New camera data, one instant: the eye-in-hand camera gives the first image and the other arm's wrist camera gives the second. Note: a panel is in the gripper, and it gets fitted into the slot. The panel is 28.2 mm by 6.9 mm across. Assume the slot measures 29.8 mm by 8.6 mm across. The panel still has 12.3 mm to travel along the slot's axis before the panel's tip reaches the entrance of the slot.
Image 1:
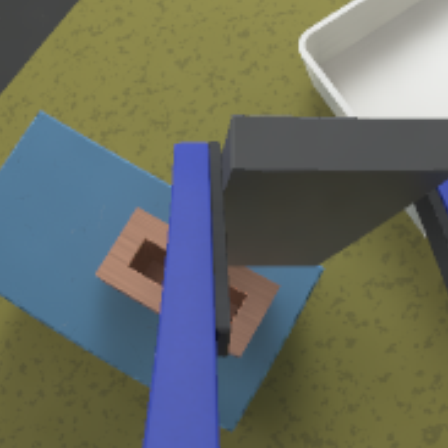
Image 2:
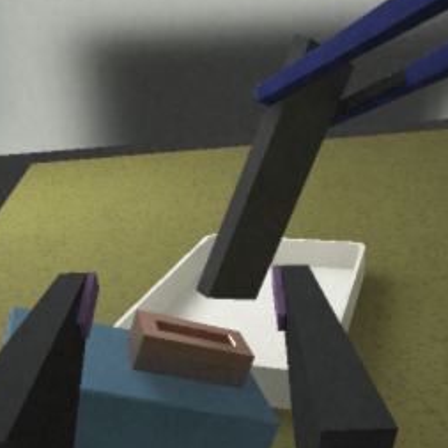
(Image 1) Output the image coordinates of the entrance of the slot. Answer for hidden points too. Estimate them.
[187, 281]

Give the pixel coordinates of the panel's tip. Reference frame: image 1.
[258, 252]

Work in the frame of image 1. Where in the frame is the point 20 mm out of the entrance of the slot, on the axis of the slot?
[186, 271]

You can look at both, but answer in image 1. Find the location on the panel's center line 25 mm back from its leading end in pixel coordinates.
[272, 236]

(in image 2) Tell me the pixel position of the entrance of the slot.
[195, 332]

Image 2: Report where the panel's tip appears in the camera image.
[226, 295]

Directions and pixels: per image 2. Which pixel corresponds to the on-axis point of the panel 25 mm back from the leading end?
[250, 236]

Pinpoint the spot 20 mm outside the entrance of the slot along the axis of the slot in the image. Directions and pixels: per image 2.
[212, 283]

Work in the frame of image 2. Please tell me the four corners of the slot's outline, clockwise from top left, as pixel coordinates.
[155, 319], [229, 335], [235, 345], [158, 330]

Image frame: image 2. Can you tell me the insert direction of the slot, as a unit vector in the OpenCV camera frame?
[-0.33, 0.90, 0.29]

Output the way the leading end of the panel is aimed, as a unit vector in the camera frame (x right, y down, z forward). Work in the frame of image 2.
[-0.36, 0.89, 0.27]

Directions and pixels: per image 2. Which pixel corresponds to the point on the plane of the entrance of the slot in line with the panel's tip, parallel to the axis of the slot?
[216, 323]

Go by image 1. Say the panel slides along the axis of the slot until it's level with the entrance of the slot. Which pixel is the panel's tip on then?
[254, 259]

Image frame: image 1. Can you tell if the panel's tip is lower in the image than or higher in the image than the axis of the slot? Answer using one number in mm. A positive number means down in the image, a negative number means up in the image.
-6

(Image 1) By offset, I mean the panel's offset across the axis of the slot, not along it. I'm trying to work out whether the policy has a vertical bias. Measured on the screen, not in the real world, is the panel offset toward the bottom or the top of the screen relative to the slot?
Top

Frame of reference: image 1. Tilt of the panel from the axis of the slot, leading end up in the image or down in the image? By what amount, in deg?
1 deg up

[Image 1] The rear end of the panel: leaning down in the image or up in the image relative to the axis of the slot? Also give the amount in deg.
1 deg down

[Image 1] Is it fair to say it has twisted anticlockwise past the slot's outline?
Yes

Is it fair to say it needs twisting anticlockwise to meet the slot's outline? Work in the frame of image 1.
No
